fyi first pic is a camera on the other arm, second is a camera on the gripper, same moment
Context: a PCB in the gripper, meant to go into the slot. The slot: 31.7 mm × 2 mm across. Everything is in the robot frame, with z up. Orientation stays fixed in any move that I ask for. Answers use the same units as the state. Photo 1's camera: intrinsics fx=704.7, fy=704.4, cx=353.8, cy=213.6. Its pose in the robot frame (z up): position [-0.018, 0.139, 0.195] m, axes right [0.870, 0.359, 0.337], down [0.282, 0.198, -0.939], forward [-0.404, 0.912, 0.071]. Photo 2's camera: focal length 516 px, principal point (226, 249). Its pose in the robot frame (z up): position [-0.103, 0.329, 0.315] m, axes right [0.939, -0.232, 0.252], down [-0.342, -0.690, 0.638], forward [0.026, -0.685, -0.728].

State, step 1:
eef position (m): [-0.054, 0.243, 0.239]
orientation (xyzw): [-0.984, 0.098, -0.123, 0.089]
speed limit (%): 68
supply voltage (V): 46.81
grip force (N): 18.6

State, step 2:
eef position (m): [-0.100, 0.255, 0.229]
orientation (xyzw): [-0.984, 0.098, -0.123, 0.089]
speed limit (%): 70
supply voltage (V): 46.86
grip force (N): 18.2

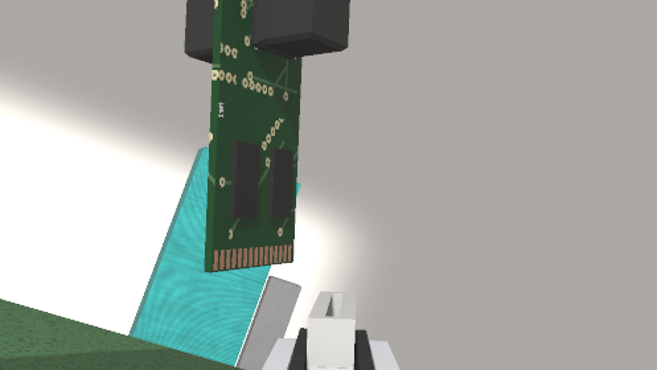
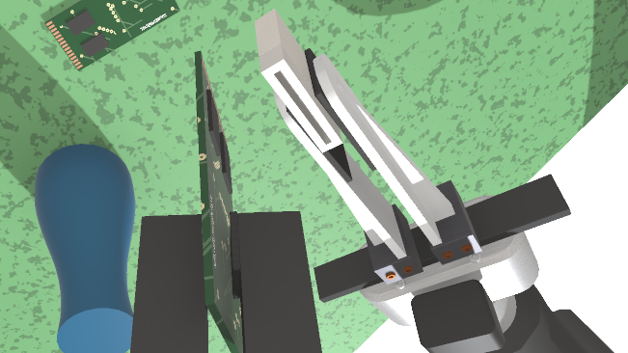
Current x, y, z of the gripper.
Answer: [-0.100, 0.255, 0.229]

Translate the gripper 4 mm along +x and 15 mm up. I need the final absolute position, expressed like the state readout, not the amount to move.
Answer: [-0.096, 0.255, 0.244]
